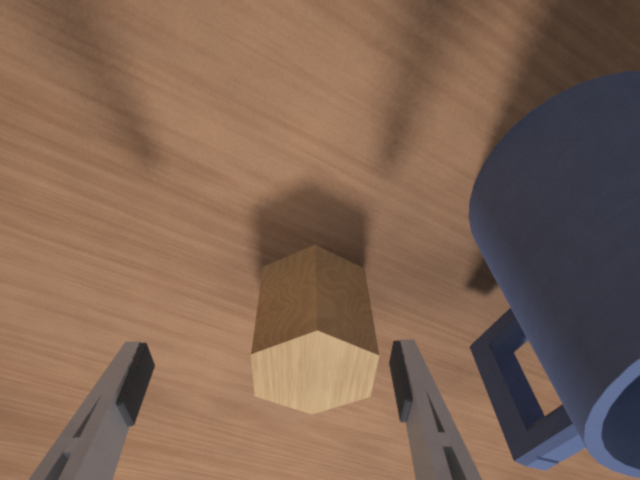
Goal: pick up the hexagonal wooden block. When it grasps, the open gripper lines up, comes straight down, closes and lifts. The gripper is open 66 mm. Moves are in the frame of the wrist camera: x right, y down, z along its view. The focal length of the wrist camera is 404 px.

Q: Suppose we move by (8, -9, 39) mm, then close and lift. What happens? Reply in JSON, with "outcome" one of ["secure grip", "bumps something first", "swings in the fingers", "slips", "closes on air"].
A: {"outcome": "secure grip"}
